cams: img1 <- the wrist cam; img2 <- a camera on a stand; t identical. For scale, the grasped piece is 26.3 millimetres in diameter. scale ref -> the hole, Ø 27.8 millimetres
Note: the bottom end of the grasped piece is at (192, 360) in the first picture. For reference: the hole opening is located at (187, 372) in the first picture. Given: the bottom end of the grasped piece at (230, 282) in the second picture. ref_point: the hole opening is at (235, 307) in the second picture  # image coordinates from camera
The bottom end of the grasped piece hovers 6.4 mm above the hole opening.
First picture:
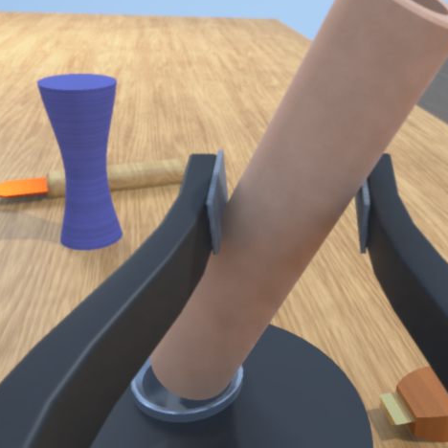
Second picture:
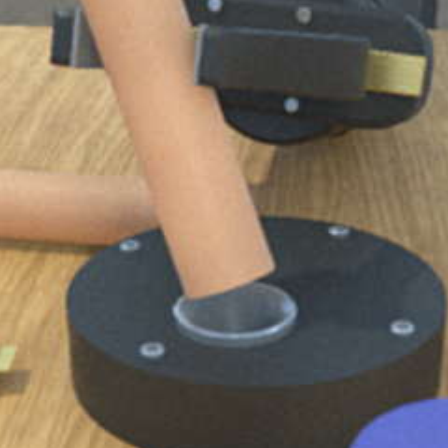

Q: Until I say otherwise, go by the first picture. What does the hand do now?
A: Tilt the grasped piece's top 21° to the left and 17° further from the camera, pivoting on its tip. Move the grasped piece 1.5 mm to the left and 2.7 mm further from the camera. Then guide it straight in.

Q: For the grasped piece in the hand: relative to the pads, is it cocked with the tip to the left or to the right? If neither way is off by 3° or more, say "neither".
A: Left
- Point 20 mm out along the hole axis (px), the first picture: (186, 318)
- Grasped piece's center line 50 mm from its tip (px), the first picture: (258, 249)
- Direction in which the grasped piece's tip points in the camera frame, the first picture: [-0.46, 0.75, 0.48]
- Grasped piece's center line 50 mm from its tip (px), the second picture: (171, 114)
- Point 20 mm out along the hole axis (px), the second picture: (234, 242)
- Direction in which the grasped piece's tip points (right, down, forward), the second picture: [0.33, 0.94, 0.12]
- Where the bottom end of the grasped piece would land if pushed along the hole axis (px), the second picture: (231, 302)
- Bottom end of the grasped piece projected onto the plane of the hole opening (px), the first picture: (192, 377)
